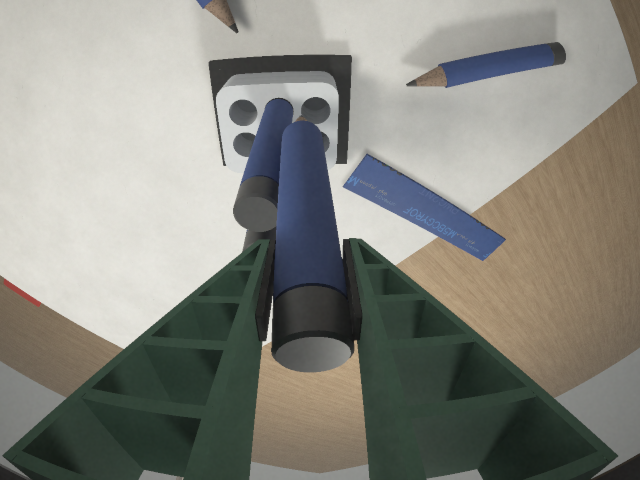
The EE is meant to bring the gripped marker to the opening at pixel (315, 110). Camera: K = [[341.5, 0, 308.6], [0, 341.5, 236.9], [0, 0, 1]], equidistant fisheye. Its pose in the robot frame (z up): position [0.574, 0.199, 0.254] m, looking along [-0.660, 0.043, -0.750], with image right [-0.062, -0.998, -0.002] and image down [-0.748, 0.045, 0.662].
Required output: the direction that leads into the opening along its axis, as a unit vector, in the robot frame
[0.00, 0.00, -1.00]

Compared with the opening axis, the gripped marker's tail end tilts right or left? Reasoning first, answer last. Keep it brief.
Leading end at [301, 116]
50 mm back along its center line: [303, 159]
If it were straight, that would be at [298, 159]
The difference has a component of 4.8 px right
At about 2.38 px/mm, that's 4.8 / 2.38 = 2.0 mm
Its tail end leans asin(2.0 / 50) = 2° that way, so its leading end points left
Answer: right

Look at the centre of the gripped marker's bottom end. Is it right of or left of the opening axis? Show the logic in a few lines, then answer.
Leading end at [301, 116], opening at [315, 110]
Gap along the axis ≈ 38.3 mm
Pushed straight in, it lands at [302, 95]
Its miss has a component of 13.4 px left
Scale that way ≈ 1.54 px/mm
Offset = 13.4 / 1.54 = 8.7 mm
Answer: left

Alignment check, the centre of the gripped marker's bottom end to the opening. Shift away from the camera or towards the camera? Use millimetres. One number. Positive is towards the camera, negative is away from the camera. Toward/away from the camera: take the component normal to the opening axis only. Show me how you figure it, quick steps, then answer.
Leading end at [301, 116], opening at [315, 110]
Gap along the axis ≈ 38.3 mm
Pushed straight in, it lands at [302, 95]
Its miss has a component of 14.8 px towards the camera
Scale that way ≈ 1.42 px/mm
Offset = 14.8 / 1.42 = 10.4 mm
Answer: -10.4

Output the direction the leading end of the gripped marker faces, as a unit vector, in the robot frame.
[0.00, 0.04, -1.00]

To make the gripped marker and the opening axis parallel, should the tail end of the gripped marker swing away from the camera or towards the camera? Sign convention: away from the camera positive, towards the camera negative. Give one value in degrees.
0

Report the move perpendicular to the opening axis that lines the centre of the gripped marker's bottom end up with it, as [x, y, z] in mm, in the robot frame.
[-11.0, -8.0, 0.0]

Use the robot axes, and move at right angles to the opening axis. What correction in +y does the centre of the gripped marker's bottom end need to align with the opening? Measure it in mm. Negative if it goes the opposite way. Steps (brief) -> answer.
Move right ≈ 8.7 mm, along [-0.07, -1.00, 0.00]
Move away from the camera ≈ 10.5 mm, along [-1.00, 0.07, 0.00]
y: 8.7 × -1.0 + 10.5 × 0.07 = -8.0 mm
Answer: -8.0
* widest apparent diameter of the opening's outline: 30 px
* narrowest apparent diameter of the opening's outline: 27 px
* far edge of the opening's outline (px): [315, 124]
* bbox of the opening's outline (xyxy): [300, 97, 330, 124]
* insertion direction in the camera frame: [0.00, -0.66, 0.75]
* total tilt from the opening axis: 2°
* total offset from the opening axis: 13.6 mm
